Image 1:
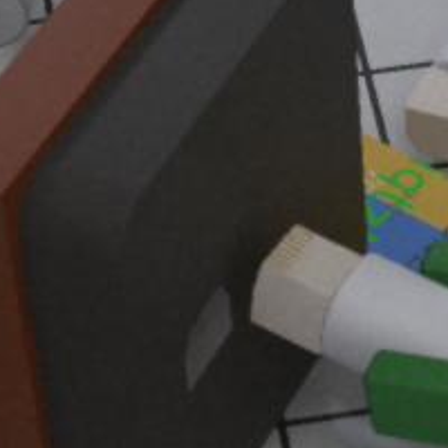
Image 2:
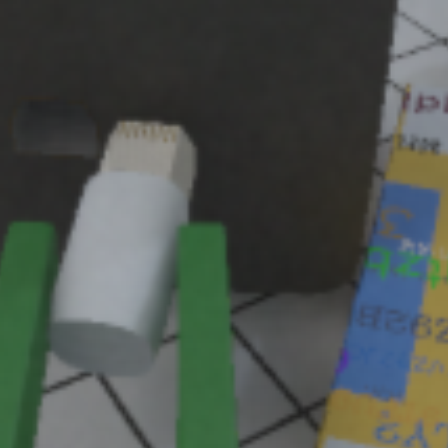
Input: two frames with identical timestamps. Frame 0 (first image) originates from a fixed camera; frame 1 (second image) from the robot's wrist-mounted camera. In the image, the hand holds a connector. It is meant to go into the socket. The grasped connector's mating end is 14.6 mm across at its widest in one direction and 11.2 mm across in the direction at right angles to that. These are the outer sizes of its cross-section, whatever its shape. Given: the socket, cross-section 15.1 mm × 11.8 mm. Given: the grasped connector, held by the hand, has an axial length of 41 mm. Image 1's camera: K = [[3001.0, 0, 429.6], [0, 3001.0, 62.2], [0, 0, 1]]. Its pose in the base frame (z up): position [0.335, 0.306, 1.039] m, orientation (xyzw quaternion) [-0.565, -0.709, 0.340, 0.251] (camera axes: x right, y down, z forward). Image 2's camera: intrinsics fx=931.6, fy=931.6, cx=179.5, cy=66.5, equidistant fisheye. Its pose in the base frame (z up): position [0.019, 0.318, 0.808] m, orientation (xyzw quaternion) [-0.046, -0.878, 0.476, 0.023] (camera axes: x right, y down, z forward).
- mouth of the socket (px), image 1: (207, 333)
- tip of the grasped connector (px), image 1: (275, 267)
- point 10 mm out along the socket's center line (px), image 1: (265, 351)
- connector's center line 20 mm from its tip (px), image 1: (385, 321)
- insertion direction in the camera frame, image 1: [-0.92, -0.24, 0.32]
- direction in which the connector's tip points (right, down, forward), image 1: [-0.87, -0.40, 0.29]
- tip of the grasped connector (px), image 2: (152, 145)
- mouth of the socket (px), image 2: (54, 128)
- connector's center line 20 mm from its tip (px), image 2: (128, 236)
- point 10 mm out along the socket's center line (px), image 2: (43, 164)
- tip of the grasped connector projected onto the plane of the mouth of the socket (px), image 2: (153, 134)
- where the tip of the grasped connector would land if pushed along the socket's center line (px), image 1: (257, 262)
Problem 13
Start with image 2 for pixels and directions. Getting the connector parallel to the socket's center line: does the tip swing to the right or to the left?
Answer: left
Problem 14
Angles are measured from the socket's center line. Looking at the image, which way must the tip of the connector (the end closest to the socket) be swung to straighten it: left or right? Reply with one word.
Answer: left
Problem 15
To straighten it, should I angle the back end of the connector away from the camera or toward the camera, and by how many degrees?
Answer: Toward the camera, 9.4 degrees
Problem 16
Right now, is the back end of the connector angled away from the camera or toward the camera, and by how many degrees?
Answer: Away from the camera, 9.4 degrees
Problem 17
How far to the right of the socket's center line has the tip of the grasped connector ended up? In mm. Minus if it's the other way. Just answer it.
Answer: 17.2
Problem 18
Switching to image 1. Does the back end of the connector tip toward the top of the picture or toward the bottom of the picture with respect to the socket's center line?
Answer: down
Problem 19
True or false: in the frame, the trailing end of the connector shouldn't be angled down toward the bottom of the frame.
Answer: True
